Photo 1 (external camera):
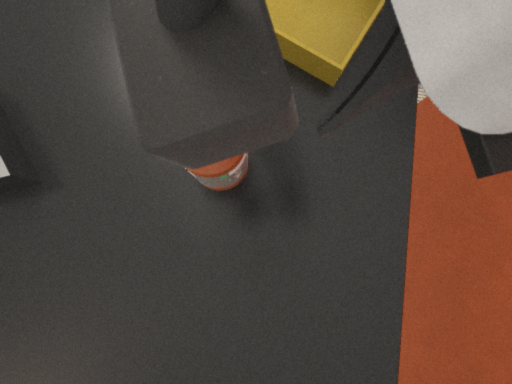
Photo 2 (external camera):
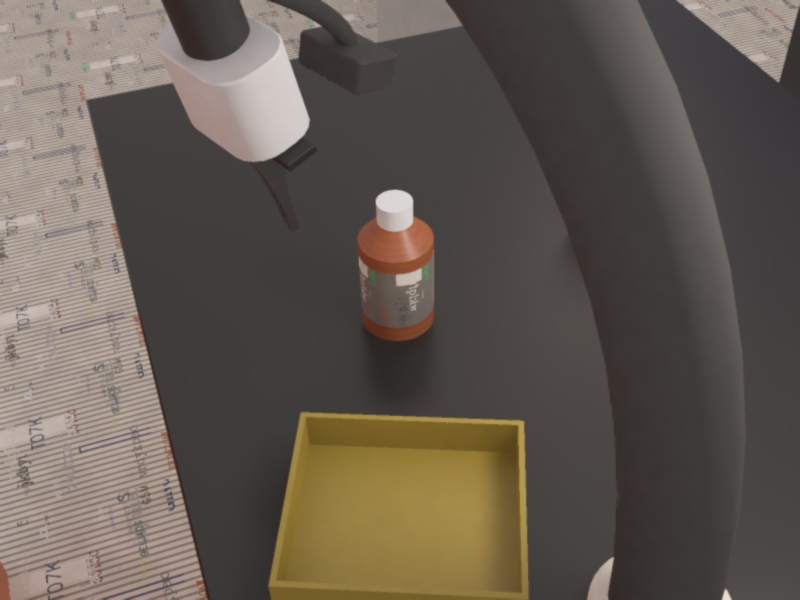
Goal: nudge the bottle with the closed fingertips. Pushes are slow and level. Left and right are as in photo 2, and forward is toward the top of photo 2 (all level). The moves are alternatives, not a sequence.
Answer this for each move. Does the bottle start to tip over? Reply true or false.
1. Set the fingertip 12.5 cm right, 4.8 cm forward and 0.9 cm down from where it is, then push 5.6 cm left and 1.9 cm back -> true
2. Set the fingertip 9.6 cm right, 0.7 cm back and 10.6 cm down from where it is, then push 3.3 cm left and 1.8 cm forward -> false
